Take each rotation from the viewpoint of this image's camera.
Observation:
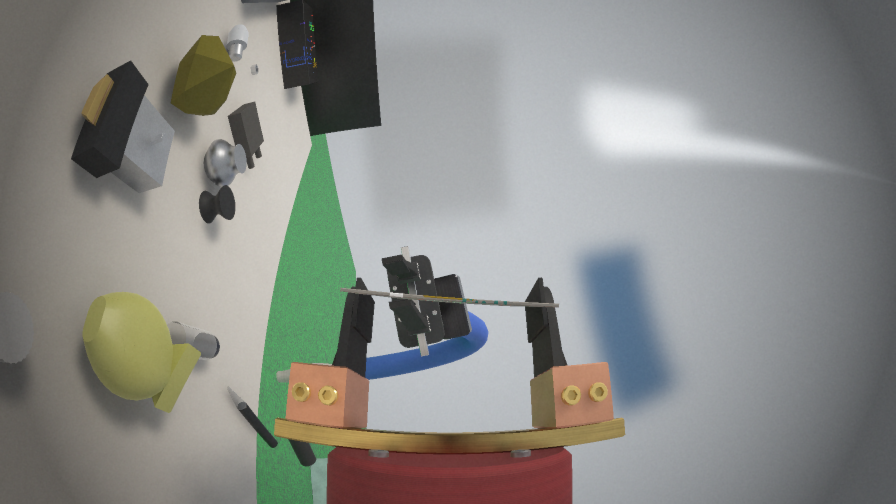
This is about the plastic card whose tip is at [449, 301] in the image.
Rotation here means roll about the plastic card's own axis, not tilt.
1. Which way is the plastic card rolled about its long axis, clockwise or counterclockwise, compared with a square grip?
Clockwise
